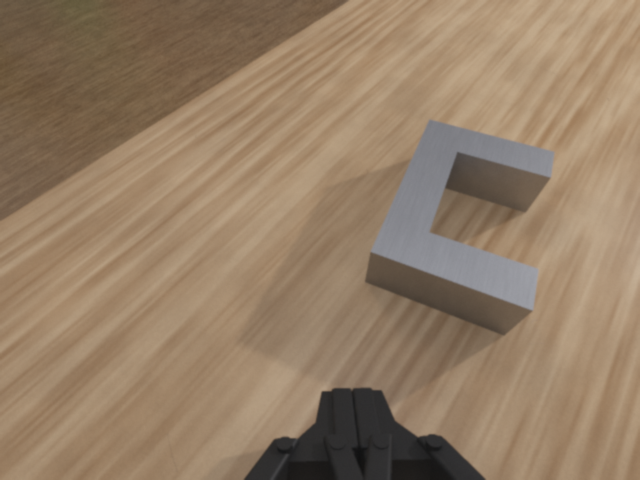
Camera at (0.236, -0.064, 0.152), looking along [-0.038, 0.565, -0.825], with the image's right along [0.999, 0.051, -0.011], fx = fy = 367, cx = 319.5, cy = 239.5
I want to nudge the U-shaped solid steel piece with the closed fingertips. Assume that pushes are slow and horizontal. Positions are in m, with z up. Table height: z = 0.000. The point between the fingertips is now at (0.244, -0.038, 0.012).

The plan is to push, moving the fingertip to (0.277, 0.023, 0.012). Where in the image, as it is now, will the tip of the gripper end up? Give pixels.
(425, 258)

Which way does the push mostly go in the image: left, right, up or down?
up

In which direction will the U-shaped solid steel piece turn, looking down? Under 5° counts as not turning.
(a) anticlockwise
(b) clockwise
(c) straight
c
